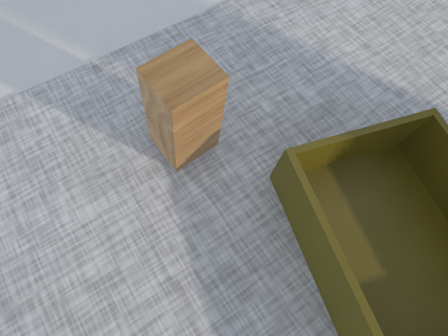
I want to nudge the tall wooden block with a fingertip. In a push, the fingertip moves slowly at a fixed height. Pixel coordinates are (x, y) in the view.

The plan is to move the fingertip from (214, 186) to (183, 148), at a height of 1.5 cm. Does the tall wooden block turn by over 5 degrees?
Yes.
